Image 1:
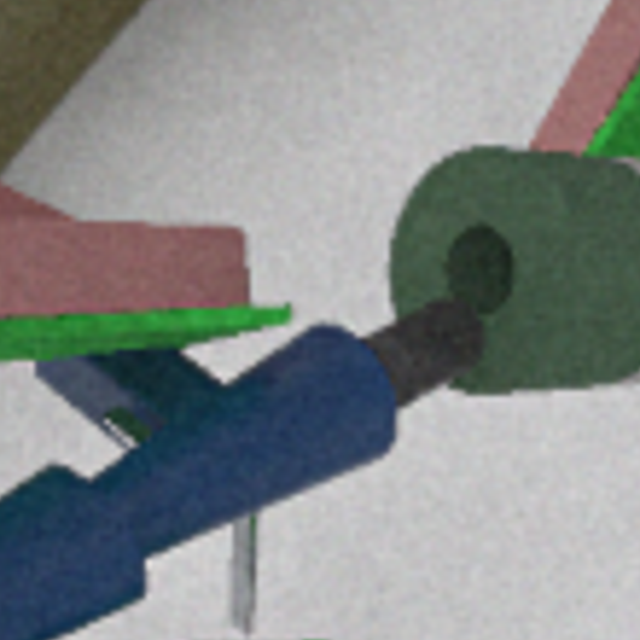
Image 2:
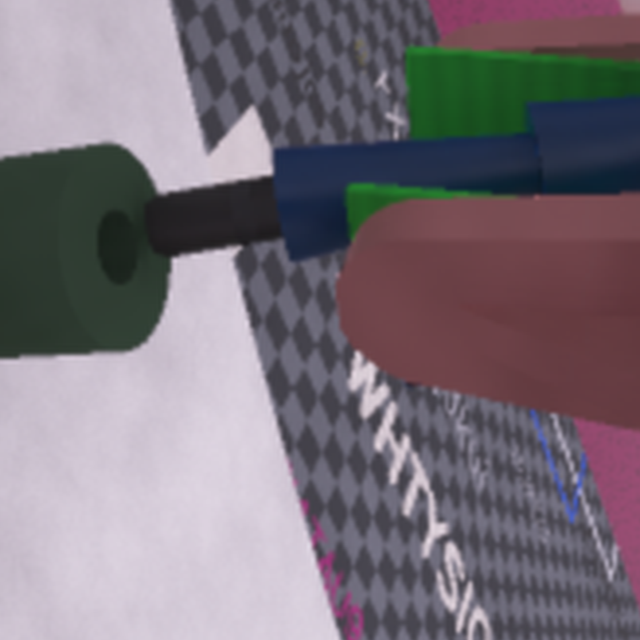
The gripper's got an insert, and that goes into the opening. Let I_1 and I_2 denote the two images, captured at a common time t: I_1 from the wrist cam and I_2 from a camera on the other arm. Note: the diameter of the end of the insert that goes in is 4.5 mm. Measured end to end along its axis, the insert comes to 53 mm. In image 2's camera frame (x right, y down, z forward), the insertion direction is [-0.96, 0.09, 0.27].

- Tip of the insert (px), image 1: [463, 329]
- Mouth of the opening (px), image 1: [480, 270]
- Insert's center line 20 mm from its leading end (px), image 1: [194, 475]
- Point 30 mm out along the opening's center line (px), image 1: [65, 268]
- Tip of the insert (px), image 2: [150, 228]
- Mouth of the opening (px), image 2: [118, 247]
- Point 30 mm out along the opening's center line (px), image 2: [553, 205]
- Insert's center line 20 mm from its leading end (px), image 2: [437, 180]
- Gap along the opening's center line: 0.0008 m
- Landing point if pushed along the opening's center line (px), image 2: [141, 229]
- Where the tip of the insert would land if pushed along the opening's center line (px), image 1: [472, 329]
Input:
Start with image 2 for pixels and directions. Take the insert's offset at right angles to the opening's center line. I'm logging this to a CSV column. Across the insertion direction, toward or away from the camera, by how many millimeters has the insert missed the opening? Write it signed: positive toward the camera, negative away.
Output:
-3.2
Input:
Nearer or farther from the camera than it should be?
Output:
farther
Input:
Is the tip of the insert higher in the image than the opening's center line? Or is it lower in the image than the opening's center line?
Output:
Higher
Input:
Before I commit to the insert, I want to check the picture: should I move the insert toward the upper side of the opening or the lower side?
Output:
Move it toward the lower side in the picture.
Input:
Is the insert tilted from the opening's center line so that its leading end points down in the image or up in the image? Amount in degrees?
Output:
4° down
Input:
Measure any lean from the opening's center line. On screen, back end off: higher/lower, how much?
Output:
Higher, 4°
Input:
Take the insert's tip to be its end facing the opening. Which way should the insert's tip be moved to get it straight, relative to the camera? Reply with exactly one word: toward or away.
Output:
away
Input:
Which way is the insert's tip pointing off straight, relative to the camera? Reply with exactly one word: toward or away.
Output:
toward
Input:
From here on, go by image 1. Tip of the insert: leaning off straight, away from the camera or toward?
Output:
Toward
